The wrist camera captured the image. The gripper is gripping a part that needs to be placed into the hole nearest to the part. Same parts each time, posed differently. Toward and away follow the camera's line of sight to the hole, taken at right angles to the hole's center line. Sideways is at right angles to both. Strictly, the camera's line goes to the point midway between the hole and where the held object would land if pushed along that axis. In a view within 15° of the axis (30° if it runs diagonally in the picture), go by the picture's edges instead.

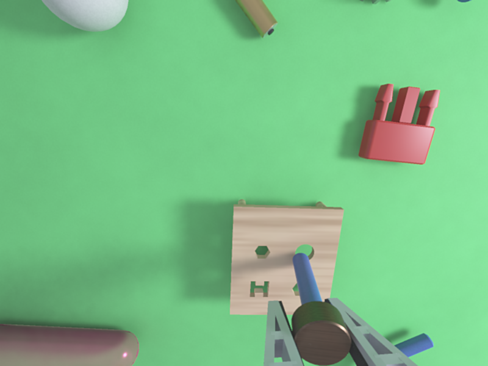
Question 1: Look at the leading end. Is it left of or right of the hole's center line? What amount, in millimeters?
Left, 3.9 mm

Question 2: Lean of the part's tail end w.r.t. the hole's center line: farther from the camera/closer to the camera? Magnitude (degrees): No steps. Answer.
Closer, 3.7°

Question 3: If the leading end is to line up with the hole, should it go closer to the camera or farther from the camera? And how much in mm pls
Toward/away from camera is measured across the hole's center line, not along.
Closer, 1.8 mm

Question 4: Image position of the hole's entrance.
(304, 252)

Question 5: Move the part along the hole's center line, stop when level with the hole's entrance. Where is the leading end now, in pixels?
(299, 258)

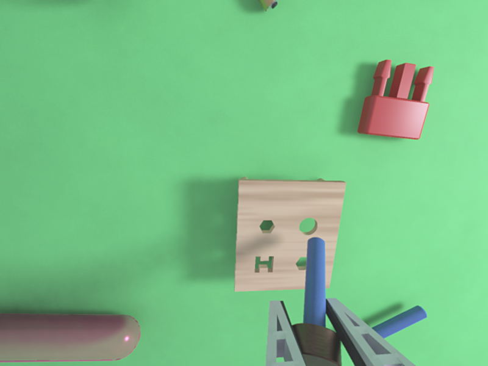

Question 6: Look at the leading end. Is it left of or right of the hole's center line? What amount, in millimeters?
Left, 1.7 mm

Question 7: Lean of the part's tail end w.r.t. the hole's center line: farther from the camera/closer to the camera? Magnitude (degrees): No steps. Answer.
Farther, 10.2°

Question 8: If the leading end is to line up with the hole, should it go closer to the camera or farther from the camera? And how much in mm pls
Closer, 1.8 mm

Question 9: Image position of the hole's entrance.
(308, 226)

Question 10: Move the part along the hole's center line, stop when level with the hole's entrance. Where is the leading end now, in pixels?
(307, 230)
